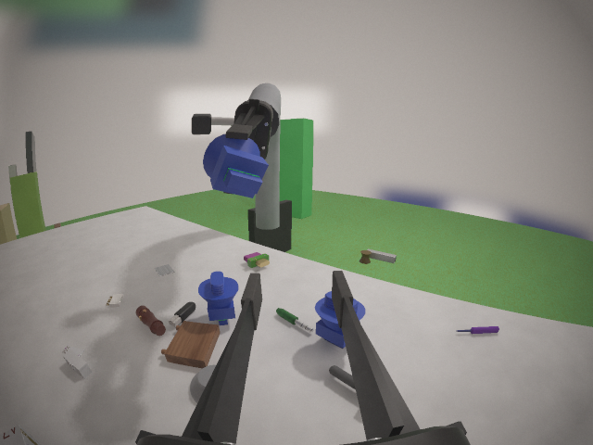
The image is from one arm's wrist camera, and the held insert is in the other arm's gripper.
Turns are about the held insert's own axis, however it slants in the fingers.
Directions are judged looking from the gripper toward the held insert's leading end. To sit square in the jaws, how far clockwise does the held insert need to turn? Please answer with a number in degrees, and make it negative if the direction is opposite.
19
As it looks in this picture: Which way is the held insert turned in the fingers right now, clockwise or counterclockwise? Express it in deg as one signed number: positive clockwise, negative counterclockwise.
19
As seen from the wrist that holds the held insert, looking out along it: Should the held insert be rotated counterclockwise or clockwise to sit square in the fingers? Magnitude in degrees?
clockwise, 19°
